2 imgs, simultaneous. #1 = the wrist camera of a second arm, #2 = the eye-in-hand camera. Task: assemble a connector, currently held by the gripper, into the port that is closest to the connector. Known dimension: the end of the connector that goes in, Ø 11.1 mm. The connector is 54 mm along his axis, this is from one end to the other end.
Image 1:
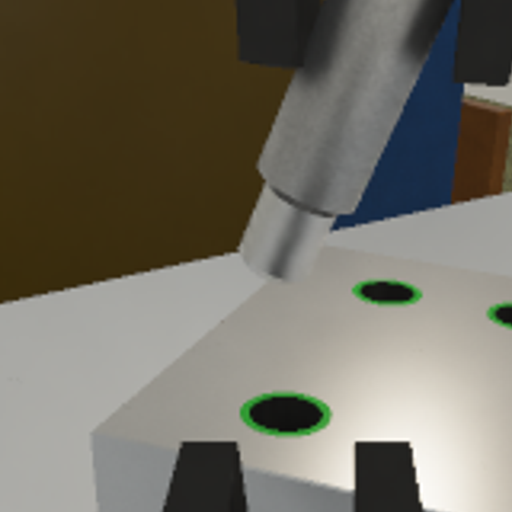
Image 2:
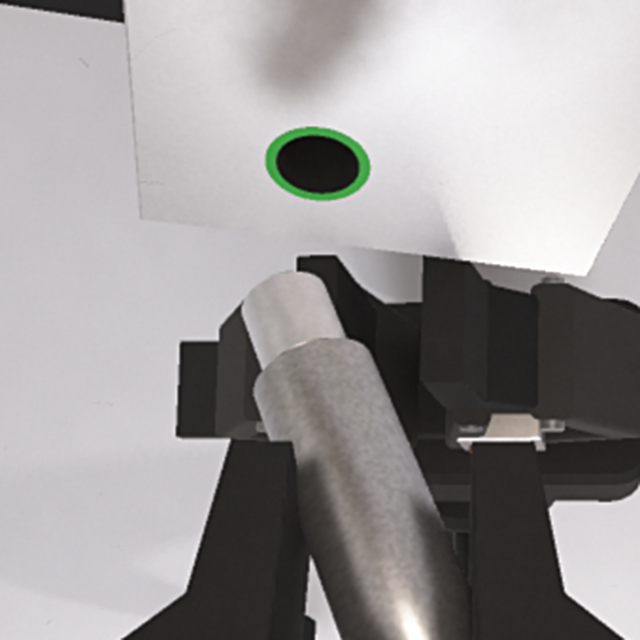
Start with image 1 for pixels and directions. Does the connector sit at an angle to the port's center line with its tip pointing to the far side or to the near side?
Far side
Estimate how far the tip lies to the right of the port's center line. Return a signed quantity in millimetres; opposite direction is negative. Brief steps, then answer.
Tip at [269, 270], port at [286, 413]
Gap along the axis ≈ 23.0 mm
Pushed straight in, it lands at [267, 406]
Its miss has a component of 18.8 px left
Scale that way ≈ 6.23 px/mm
Offset = 18.8 / 6.23 = 3.0 mm
Answer: -3.0
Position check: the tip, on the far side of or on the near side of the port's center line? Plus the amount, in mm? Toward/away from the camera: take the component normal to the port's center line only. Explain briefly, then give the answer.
Image 1: tip at [269, 270], port at [286, 413]
Image 2: tip at [280, 292], port at [318, 165]
Let g be the gap along the axis, d the offset away from image 1's camera, and s the offset to the right in image 1
s ≈ -3.0 mm
In image 1 it looks 21.2 mm out along the axis: 0.87 g + 0.48 d + 0.01 s = 21.2
In image 2 it looks 16.2 mm out along the axis: 0.74 g - 0.64 d - 0.22 s = 16.2
Solving: g = 23.1 mm, d = 2.4 mm
Answer: 2.4 mm to the far side
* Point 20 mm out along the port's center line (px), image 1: [289, 296]
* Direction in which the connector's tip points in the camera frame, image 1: [-0.42, 0.76, 0.49]
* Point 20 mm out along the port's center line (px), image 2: [309, 281]
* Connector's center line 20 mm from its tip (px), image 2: [329, 417]
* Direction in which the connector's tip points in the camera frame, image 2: [-0.36, -0.82, 0.45]
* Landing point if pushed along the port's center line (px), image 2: [292, 156]
